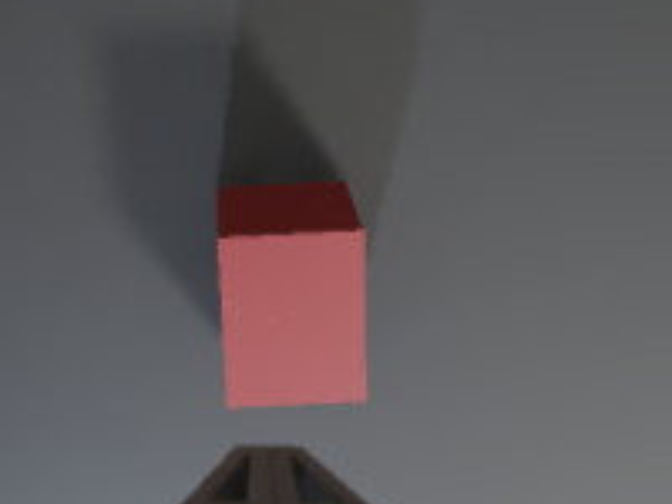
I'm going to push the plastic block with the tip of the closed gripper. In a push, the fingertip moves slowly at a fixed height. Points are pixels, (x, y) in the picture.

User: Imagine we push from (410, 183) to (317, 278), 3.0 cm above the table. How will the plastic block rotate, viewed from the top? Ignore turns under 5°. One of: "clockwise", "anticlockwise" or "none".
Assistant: anticlockwise
